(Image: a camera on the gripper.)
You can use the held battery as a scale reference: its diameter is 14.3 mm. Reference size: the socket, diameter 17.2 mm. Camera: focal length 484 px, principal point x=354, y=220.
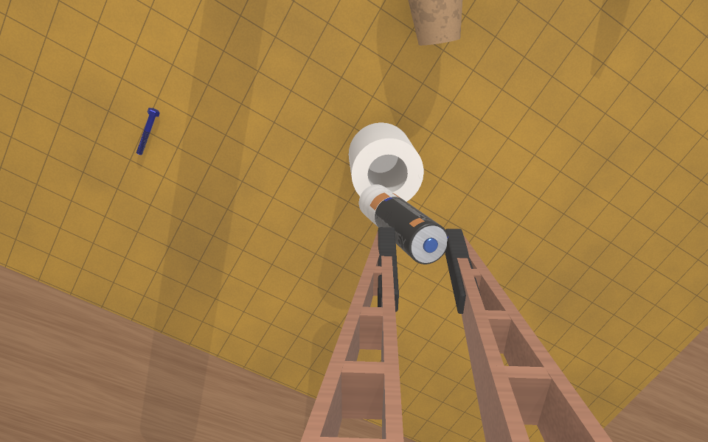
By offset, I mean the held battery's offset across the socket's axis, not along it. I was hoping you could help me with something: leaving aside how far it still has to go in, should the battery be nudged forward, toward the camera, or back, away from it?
forward
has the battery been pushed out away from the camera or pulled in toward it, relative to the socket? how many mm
pushed out away from the camera, 6 mm
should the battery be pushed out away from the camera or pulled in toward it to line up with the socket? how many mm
pulled in toward the camera, 6 mm
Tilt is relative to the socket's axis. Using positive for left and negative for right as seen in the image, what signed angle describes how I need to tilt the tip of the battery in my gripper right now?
-15.8°
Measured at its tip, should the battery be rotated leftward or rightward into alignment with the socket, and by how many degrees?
Rightward, 15.8°
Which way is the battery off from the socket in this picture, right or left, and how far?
Left, 9 mm
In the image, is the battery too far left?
Yes
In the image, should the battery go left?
No
